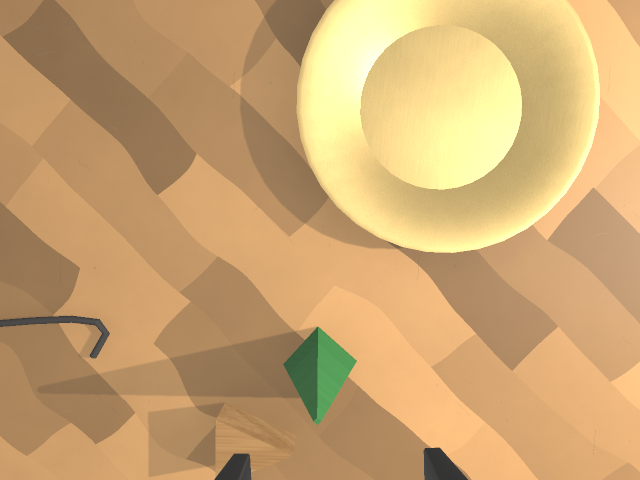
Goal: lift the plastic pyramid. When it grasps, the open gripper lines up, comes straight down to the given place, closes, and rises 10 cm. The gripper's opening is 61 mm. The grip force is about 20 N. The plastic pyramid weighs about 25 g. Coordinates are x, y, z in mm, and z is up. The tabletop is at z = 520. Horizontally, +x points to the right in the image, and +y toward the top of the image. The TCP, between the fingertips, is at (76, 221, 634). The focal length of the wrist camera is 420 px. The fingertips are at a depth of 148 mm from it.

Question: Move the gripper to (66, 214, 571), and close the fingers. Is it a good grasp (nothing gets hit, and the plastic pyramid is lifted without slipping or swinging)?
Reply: Yes
